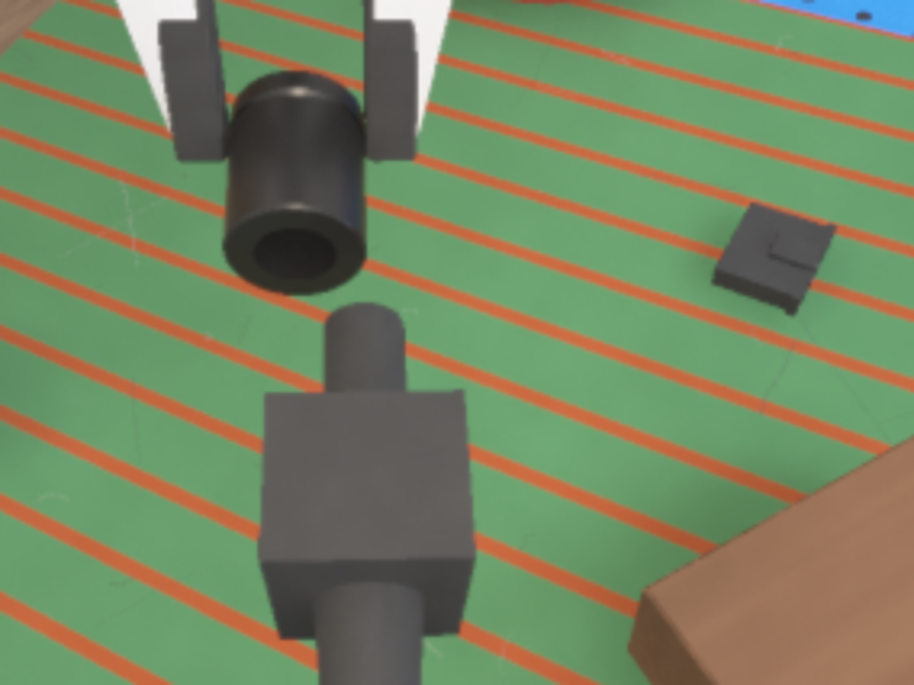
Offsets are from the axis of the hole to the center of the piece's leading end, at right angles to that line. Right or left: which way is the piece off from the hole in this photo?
It's off to the right.

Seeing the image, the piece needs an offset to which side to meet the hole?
The left

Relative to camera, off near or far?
Far

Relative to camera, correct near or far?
Near

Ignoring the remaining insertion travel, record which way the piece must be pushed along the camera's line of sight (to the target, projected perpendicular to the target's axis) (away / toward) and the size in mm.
Toward, 4 mm
